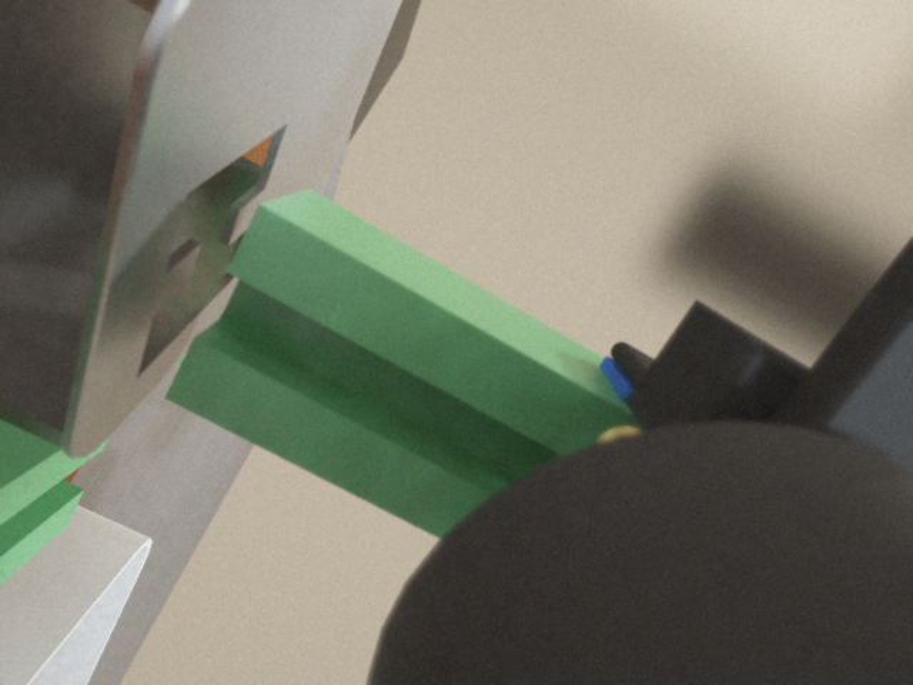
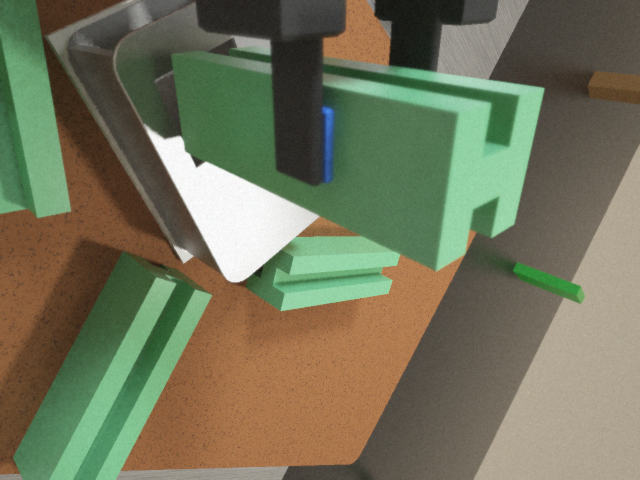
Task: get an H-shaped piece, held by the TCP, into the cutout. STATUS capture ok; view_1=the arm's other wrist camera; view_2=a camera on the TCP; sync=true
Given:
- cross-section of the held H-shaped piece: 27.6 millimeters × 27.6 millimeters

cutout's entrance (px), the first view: (215, 245)
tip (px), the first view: (244, 282)
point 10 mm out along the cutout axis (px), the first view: (279, 278)
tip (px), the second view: (219, 98)
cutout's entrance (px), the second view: (214, 104)
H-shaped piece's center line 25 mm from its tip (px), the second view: (269, 113)
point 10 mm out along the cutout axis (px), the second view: (232, 109)
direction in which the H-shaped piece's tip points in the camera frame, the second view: [-0.67, -0.35, 0.65]
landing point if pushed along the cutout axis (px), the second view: (208, 95)
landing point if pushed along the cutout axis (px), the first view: (202, 260)

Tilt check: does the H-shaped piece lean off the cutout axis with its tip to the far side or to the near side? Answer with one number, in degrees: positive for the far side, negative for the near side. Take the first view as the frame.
-1

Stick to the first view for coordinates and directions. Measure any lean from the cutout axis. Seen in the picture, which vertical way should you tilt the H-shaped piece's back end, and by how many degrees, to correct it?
Up, 2°

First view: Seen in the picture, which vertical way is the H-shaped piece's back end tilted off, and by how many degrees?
Down, 2°

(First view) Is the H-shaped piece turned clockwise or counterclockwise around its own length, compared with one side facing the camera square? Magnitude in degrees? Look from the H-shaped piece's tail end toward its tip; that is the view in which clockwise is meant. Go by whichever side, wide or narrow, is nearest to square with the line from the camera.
19 deg counterclockwise

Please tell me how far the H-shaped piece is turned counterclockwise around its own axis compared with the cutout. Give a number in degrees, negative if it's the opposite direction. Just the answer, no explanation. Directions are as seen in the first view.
-19

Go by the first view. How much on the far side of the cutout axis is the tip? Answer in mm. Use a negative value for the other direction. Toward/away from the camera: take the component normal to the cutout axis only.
-2

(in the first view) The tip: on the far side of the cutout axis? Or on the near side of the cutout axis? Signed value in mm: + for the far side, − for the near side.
-2
